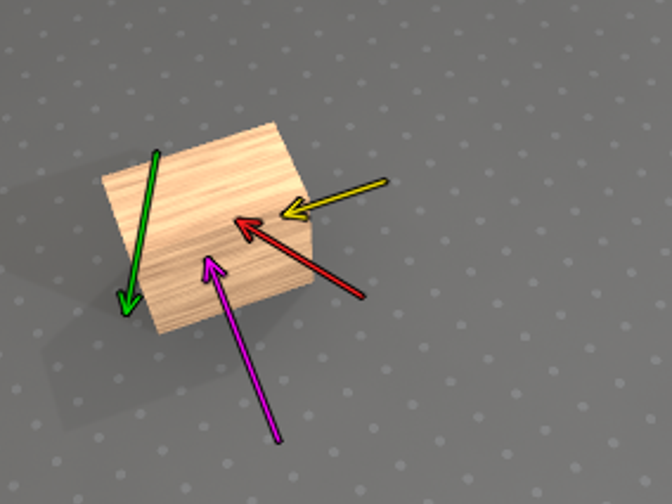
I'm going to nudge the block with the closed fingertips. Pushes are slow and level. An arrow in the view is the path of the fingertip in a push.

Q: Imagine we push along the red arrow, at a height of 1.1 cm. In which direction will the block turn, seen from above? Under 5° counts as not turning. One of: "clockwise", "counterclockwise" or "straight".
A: counterclockwise
